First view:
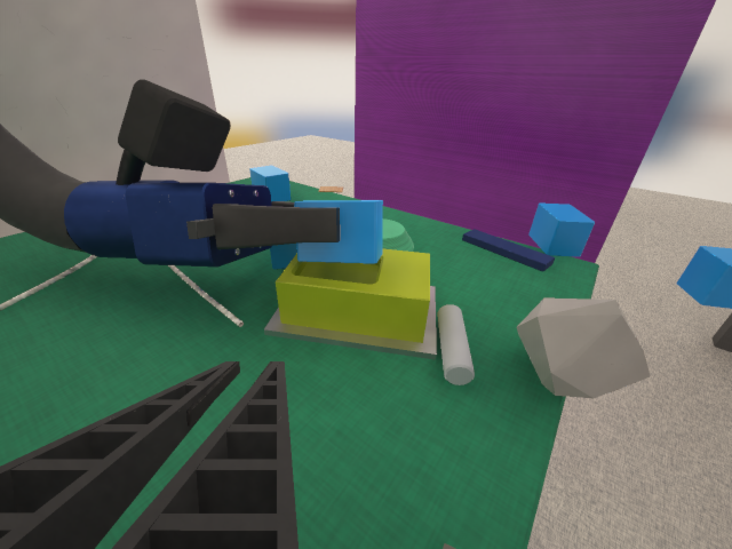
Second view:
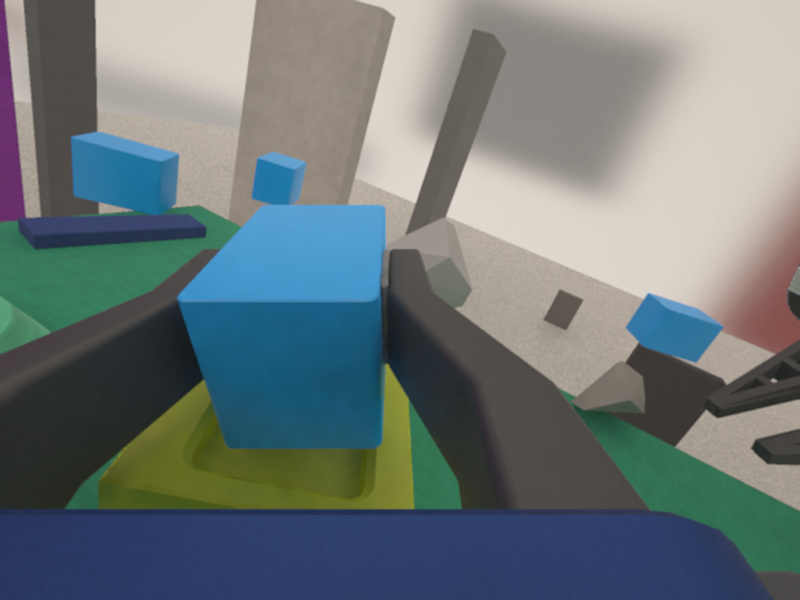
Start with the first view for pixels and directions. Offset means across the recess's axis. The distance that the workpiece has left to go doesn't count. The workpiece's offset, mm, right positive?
1.9 mm
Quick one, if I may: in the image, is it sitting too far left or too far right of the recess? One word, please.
right
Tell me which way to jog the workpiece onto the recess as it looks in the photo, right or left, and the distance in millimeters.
Left, 1.9 millimeters
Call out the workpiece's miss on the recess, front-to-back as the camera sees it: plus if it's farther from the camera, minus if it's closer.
-3.5 mm
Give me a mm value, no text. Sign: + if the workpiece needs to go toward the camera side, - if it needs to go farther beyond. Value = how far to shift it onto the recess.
-3.5
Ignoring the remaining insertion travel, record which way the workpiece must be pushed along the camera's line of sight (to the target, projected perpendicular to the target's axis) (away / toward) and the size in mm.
Away, 3.5 mm
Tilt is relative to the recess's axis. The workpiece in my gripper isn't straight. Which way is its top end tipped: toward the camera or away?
Away from the camera.
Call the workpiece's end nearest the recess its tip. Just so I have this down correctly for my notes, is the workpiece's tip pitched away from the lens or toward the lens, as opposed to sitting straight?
Toward
